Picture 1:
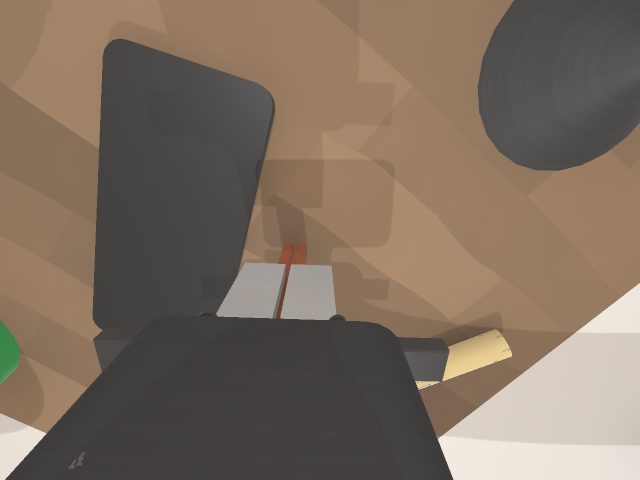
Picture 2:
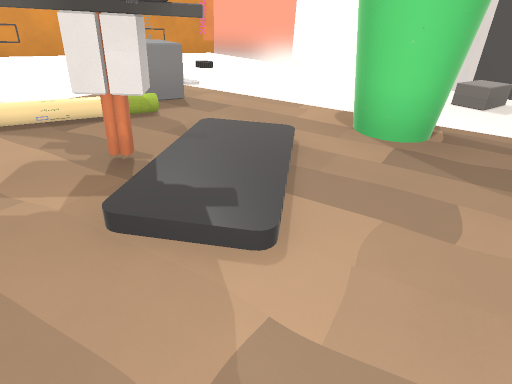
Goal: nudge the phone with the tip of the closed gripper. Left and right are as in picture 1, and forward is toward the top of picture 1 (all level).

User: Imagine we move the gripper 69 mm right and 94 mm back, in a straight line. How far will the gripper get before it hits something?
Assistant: About 88 mm

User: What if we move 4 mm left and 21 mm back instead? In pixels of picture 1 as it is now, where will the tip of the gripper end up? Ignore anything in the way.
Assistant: [287, 288]
